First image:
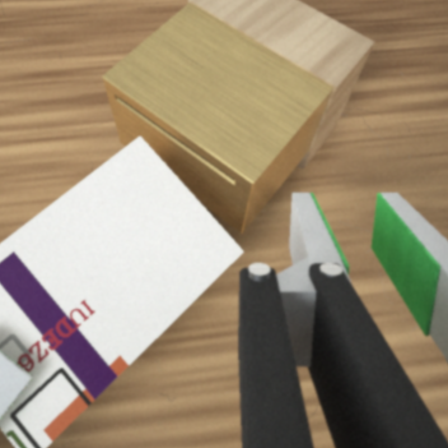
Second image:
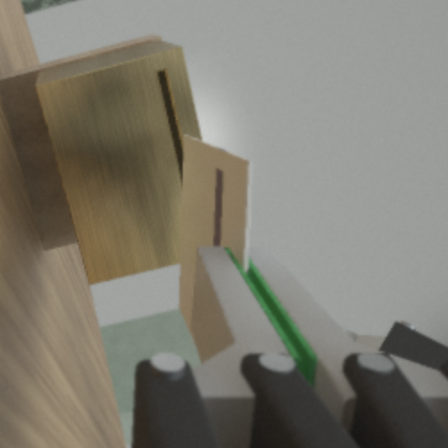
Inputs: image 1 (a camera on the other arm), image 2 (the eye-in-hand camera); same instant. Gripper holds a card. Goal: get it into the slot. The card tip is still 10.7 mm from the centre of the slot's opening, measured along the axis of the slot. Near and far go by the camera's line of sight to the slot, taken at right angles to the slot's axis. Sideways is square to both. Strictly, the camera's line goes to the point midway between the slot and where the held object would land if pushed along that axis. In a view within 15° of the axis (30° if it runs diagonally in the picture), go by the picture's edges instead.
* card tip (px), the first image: [191, 192]
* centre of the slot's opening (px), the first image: [172, 137]
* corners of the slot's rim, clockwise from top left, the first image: [115, 95], [233, 179], [233, 182], [116, 99]
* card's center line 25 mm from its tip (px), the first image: [135, 241]
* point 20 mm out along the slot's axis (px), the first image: [133, 176]
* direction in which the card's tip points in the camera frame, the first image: [0.71, -0.60, 0.37]
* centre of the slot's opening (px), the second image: [180, 156]
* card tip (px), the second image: [182, 222]
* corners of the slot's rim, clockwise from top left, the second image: [157, 72], [165, 70], [202, 236], [195, 238]
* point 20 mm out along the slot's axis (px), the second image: [192, 170]
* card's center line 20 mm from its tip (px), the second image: [192, 234]
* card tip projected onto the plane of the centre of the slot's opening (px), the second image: [177, 212]
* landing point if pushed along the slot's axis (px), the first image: [210, 171]

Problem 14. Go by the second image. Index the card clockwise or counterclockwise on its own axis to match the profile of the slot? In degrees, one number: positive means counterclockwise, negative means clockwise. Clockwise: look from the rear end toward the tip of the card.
15

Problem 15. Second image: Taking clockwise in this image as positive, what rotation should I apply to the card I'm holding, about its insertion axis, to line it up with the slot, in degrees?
-15°

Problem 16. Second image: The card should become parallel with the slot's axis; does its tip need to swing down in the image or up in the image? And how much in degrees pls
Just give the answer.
7 deg up

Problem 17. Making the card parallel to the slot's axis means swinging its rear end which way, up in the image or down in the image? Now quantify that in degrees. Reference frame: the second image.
7 deg down

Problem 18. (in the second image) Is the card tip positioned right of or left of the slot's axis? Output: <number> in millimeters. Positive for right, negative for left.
-0.3

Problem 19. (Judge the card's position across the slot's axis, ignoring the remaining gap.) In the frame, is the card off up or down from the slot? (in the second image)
down

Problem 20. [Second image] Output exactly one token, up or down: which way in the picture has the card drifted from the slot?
down

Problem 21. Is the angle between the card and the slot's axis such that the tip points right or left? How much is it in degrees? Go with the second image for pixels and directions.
2 deg right

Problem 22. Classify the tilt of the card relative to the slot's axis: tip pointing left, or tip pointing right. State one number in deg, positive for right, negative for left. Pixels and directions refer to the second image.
2
